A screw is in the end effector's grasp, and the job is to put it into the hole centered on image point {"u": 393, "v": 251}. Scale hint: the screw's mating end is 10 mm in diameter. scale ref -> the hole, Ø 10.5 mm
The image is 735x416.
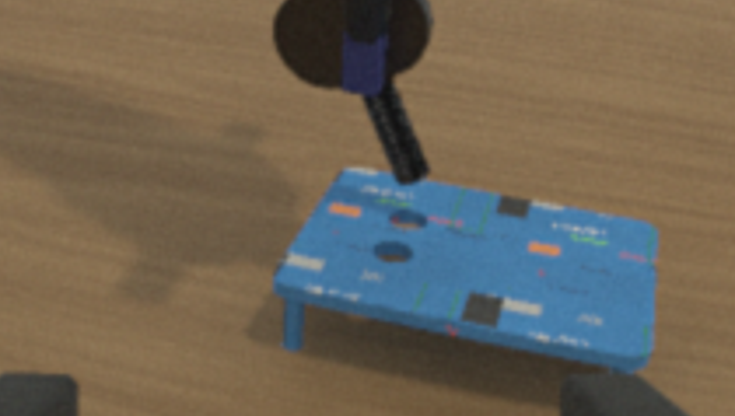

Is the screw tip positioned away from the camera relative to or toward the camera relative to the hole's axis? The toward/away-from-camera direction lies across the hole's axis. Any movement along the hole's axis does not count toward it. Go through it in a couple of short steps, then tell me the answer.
Tip at (413, 176), hole at (393, 251)
Gap along the axis ≈ 11.0 mm
Pushed straight in, it lands at (409, 212)
Its miss has a component of 41.2 px away from the camera
Scale that way ≈ 1.93 px/mm
Offset = 41.2 / 1.93 = 21.3 mm
So: away

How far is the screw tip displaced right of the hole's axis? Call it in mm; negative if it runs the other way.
+3.1

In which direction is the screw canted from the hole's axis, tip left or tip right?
right
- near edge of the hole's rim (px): (391, 262)
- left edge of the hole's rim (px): (372, 249)
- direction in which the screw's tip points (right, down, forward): [0.38, 0.85, 0.37]
